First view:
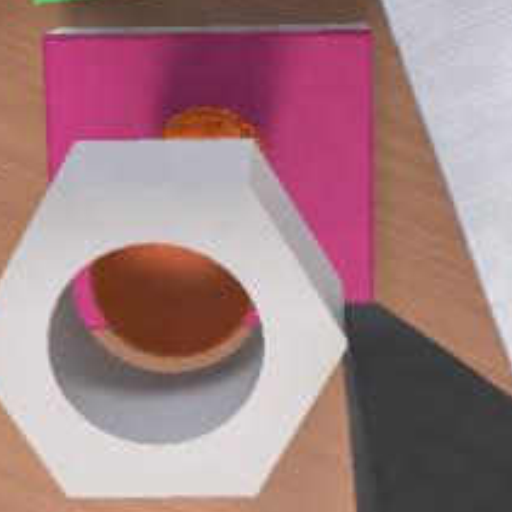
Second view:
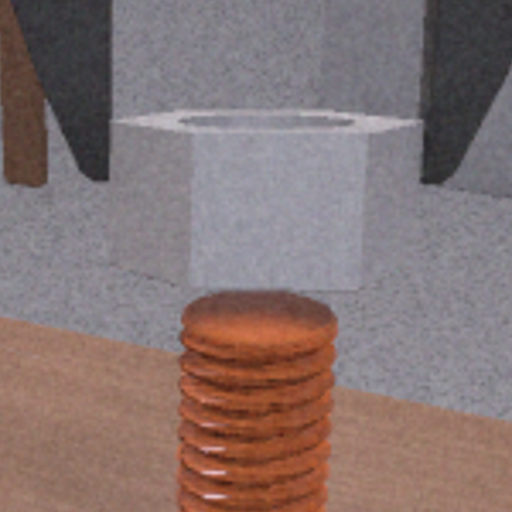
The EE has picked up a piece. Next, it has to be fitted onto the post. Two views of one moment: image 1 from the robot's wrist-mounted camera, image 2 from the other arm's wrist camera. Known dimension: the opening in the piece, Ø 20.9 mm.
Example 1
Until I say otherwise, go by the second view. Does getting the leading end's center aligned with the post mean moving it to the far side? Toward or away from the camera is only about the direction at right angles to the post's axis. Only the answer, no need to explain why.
yes

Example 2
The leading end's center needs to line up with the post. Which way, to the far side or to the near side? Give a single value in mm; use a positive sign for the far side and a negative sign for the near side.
+0.9

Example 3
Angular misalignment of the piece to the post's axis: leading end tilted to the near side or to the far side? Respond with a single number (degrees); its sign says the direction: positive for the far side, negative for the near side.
-6

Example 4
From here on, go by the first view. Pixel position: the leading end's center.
(169, 282)

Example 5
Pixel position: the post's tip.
(174, 276)

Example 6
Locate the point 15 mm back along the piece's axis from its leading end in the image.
(157, 337)

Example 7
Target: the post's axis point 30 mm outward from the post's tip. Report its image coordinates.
(149, 357)

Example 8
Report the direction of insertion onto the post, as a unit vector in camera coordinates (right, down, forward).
[0.01, -0.15, 0.99]

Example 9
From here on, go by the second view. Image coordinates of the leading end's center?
(261, 265)

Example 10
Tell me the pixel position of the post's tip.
(258, 312)

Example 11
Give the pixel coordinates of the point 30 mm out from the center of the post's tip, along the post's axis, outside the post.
(268, 62)

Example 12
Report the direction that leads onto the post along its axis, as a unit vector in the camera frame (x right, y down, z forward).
[0.01, 0.91, 0.40]

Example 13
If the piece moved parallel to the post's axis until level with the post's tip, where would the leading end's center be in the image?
(259, 314)

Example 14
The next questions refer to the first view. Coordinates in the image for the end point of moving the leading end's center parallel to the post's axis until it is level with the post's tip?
(174, 269)

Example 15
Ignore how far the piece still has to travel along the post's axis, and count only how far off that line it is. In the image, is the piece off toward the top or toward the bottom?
Top
